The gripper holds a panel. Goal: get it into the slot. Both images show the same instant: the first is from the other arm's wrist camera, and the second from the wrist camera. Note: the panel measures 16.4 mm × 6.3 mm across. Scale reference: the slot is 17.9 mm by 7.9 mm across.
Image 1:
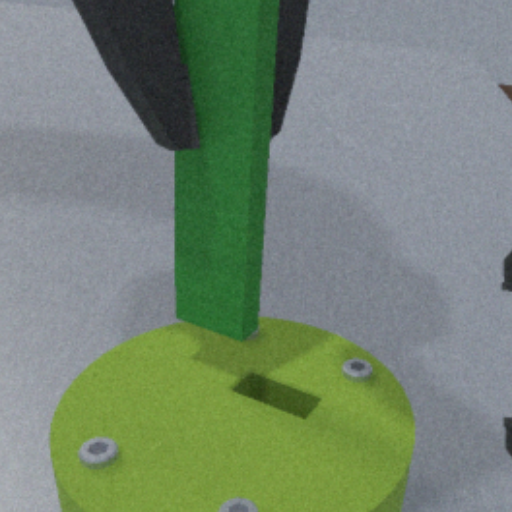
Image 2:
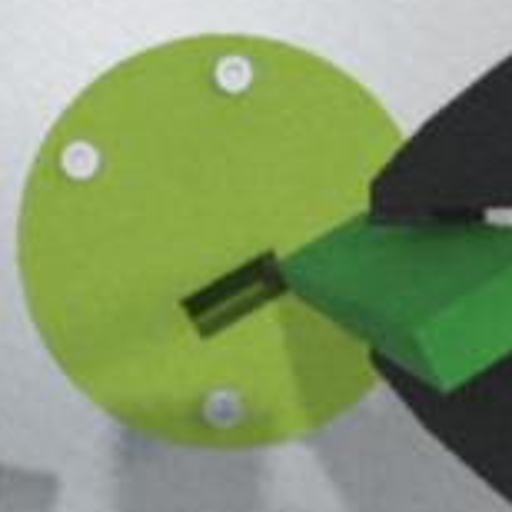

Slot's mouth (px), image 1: (276,392)
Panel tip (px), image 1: (216,324)
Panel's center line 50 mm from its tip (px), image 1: (223,81)
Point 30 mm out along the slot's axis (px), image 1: (282,270)
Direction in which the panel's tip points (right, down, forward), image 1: [-0.14, 0.86, 0.48]
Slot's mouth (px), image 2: (237,294)
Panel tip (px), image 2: (329,253)
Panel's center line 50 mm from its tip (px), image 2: (423,284)
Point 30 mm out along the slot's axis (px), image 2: (254,307)
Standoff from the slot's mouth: 11.6 mm
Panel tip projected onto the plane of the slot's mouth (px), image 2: (317,252)
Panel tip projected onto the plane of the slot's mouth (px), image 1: (217,367)
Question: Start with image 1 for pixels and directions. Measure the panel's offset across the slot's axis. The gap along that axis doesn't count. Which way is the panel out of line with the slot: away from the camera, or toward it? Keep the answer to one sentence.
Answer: It is out of line away from the camera.
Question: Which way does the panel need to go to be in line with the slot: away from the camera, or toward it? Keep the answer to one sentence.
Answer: It needs to go toward the camera.
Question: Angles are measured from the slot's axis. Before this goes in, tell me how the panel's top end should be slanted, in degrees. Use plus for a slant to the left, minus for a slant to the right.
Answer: +2°
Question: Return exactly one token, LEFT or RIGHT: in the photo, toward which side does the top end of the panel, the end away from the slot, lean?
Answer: RIGHT
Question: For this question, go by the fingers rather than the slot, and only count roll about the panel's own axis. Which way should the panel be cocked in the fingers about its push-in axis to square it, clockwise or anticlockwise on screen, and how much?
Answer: clockwise, 30°
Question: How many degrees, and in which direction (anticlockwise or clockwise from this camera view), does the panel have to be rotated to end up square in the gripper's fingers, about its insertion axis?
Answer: 30°, clockwise
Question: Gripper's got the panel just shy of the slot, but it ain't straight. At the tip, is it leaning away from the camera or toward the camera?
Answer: Toward
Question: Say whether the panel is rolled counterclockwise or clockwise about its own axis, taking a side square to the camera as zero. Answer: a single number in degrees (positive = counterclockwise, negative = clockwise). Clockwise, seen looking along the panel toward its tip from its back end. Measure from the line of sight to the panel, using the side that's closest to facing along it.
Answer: -34
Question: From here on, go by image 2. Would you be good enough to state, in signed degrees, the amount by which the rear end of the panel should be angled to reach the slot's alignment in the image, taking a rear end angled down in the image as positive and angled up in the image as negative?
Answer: -3°
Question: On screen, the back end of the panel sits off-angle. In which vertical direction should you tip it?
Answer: Up
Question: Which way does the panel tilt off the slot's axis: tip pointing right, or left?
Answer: Left
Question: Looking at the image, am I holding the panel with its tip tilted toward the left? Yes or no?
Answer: Yes
